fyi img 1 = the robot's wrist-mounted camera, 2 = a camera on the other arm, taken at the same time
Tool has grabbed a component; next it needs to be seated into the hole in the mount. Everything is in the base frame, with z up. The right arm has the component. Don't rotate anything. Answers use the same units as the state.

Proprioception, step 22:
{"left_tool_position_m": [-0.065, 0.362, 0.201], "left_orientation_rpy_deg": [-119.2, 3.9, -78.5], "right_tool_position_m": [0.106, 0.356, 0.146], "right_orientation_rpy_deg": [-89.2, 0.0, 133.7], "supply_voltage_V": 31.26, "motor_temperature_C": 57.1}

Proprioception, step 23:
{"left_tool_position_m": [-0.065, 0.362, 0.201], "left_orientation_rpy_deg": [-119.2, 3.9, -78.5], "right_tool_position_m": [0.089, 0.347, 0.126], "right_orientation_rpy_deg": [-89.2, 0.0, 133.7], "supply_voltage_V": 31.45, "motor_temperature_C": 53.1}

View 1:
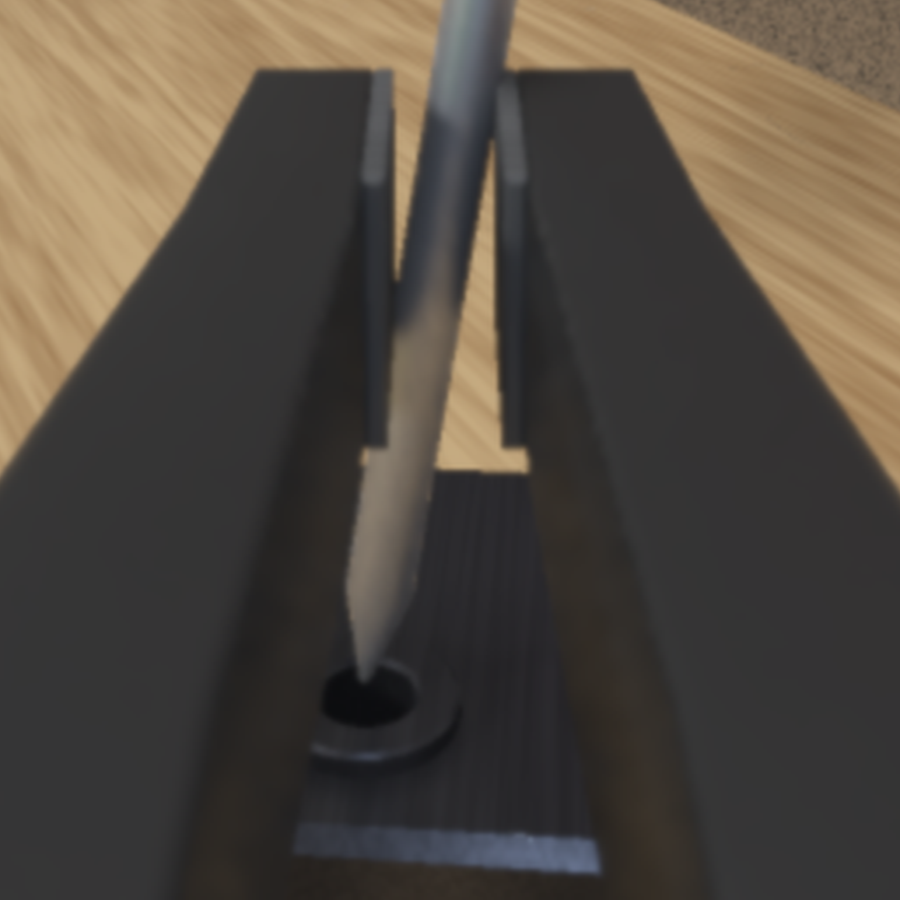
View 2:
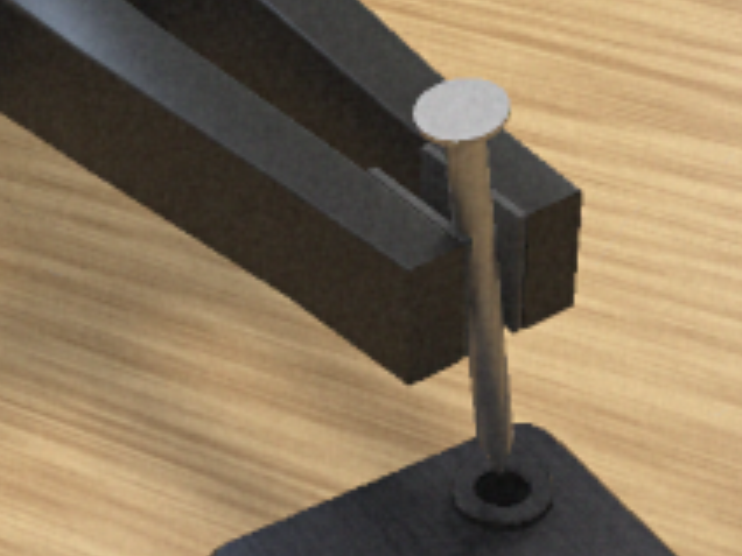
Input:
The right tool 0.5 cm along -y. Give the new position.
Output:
[0.089, 0.342, 0.126]
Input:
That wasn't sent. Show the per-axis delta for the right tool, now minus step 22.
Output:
[-0.017, -0.009, -0.020]
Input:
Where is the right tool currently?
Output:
[0.089, 0.347, 0.126]
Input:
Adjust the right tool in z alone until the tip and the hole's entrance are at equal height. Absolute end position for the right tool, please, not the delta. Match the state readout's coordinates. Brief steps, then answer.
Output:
Now at [0.089, 0.347, 0.126]
Move by [0.000, 0.000, -0.002]
x: 0.089 + 0.000 = 0.089
y: 0.347 + 0.000 = 0.347
z: 0.126 - 0.002 = 0.124
Answer: [0.089, 0.347, 0.124]
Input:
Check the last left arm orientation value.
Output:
[-119.2, 3.9, -78.5]
